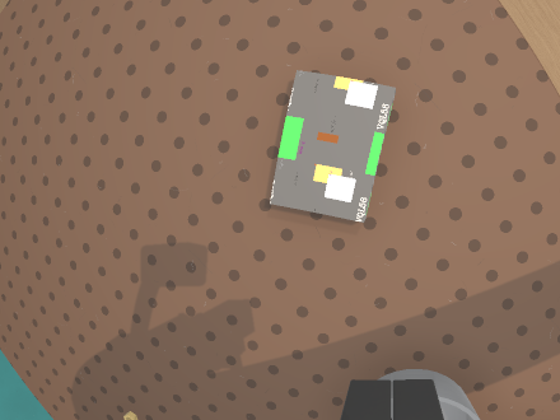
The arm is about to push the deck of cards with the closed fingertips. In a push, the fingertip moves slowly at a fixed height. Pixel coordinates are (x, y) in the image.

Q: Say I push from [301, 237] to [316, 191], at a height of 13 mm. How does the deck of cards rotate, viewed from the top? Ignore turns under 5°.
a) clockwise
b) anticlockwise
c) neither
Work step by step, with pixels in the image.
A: In the image, it goes mostly up.
The center of mass is at [332, 145].
The push's line passes through the center of mass.
Pushing up, through the center of mass, slides it with almost no turn.
Answer: c
